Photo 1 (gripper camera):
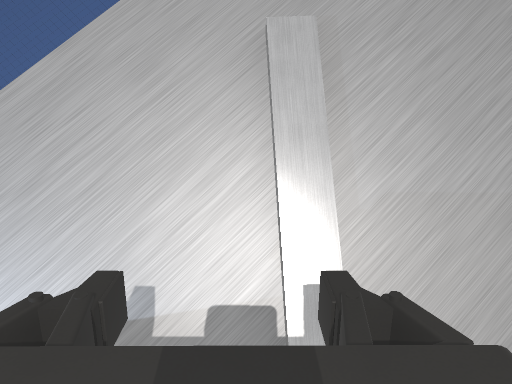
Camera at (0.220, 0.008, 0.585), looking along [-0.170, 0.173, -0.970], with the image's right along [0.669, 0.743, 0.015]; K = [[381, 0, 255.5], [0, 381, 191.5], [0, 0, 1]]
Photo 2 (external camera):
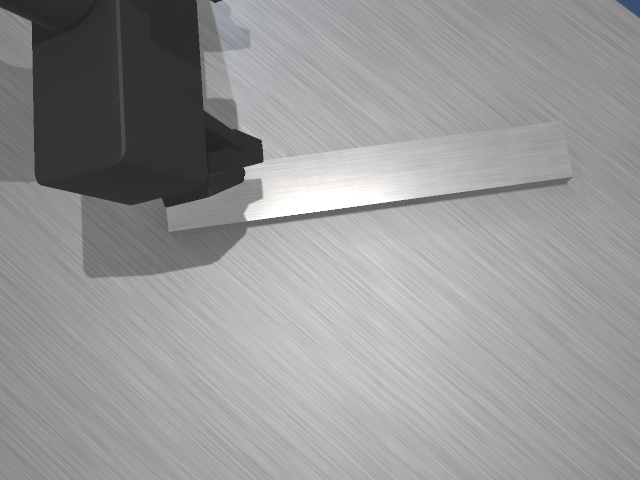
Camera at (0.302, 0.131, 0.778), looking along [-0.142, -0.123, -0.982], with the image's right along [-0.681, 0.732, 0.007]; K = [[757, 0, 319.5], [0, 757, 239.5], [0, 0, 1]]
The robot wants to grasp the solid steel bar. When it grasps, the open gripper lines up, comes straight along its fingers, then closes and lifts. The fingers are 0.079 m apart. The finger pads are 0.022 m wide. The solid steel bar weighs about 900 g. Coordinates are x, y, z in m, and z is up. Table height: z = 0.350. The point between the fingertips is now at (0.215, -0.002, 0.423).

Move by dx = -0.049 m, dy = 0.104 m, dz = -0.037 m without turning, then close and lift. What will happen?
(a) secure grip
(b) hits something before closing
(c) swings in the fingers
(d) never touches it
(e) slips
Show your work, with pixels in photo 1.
Open fingertips: (240, 102) and (378, 103)
Their height above the table: 0.036 m
Way in: clear.
Between the pads: nothing. They close 0.018 m short of it.
Answer: d
